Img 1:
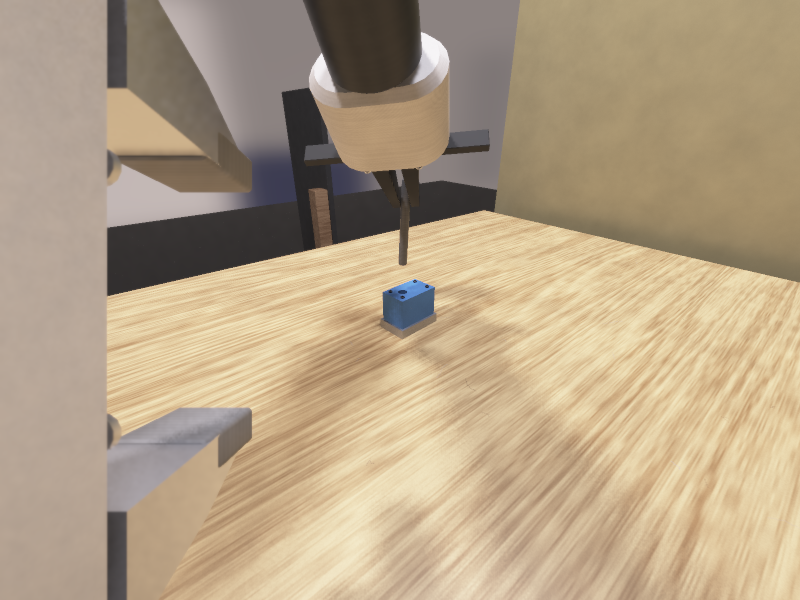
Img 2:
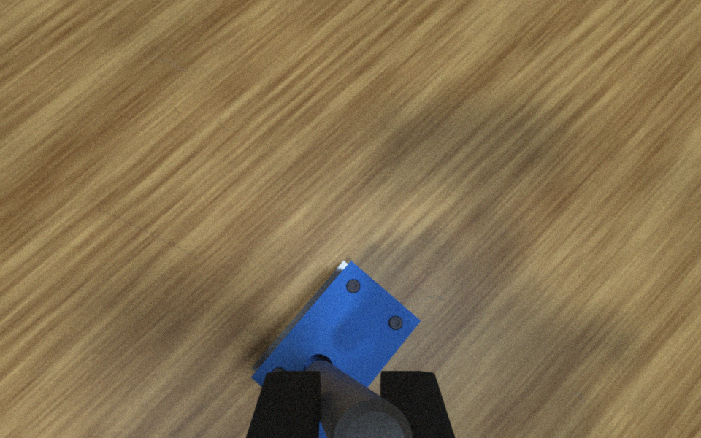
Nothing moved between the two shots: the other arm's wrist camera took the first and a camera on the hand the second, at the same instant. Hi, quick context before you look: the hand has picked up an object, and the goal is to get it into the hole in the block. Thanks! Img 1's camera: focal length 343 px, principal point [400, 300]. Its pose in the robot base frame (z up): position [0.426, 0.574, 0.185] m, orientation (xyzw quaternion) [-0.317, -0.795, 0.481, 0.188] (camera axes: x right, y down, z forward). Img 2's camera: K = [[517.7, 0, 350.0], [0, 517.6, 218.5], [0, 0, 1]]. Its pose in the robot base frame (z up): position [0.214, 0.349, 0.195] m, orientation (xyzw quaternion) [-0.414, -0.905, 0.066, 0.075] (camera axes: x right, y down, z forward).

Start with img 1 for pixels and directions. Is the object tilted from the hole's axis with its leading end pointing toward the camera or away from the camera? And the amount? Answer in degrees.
2 deg toward

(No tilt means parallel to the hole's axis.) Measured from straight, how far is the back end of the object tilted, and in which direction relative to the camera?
2°, away from the camera

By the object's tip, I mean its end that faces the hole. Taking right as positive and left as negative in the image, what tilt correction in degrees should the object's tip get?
3°

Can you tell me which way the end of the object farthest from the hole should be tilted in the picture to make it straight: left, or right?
Left

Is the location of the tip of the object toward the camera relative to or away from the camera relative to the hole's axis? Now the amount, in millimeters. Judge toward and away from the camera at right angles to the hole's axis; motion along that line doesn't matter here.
1 mm away

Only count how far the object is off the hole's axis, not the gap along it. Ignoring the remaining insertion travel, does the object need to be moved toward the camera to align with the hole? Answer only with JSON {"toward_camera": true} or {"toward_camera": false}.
{"toward_camera": true}

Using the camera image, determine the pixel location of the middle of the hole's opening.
[402, 291]

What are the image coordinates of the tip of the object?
[402, 264]

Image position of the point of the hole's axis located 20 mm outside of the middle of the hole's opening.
[402, 272]

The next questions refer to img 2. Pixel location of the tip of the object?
[320, 377]

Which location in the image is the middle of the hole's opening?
[318, 369]

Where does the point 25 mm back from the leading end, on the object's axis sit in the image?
[329, 388]

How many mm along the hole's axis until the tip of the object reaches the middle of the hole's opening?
28 mm

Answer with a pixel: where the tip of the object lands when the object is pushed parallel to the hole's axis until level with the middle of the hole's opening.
[318, 366]

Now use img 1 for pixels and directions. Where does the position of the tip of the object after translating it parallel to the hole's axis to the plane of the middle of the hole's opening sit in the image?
[402, 291]

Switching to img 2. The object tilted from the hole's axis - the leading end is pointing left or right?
left

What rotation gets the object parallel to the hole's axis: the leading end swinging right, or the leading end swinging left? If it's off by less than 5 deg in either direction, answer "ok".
ok
